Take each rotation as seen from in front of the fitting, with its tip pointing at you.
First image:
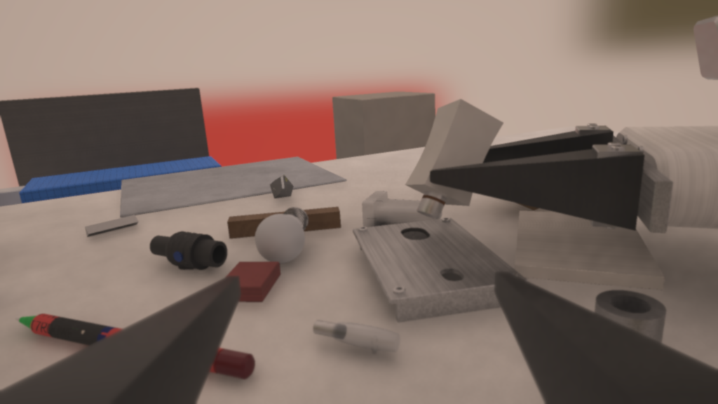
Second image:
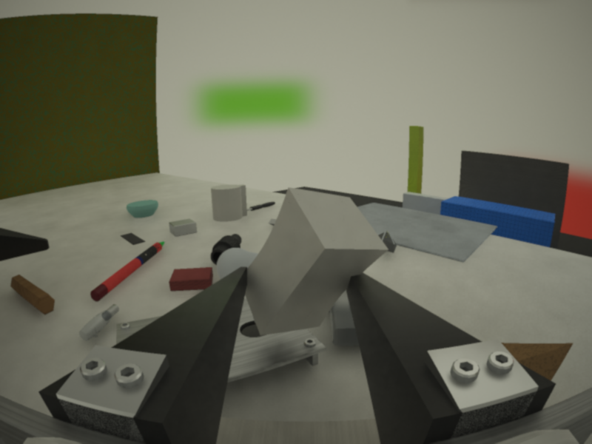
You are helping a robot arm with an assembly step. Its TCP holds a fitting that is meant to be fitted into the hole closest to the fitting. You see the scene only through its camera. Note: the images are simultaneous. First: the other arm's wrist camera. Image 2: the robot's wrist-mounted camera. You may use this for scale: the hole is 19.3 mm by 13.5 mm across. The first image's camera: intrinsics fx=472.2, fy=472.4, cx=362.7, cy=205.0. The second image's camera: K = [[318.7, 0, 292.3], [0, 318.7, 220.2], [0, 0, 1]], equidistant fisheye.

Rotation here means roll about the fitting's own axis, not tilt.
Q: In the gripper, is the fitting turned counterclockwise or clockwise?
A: clockwise
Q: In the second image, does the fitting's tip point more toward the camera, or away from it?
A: away
